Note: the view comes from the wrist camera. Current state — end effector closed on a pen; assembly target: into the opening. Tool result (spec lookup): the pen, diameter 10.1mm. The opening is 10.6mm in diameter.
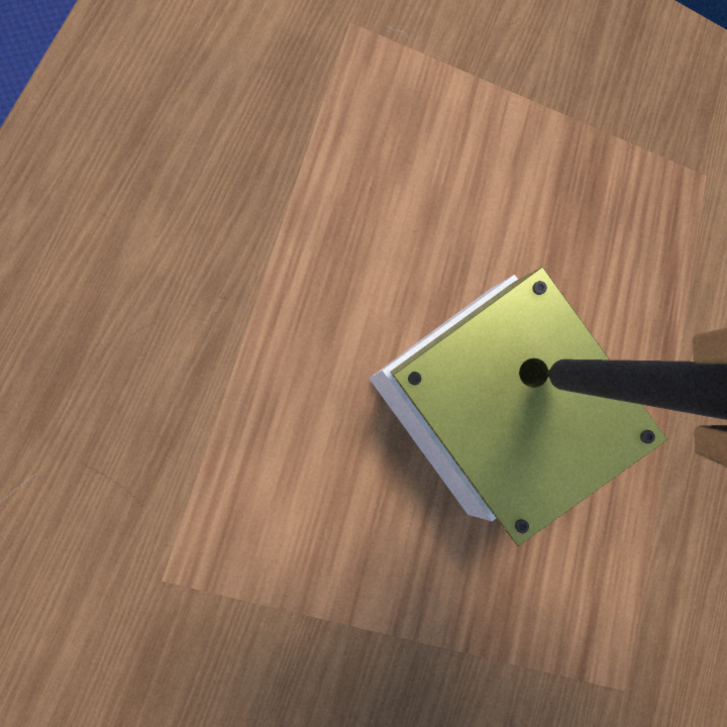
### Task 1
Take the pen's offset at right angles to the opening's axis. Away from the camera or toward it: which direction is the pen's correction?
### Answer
Toward the camera.

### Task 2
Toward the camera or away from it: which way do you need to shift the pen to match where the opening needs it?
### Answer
Toward
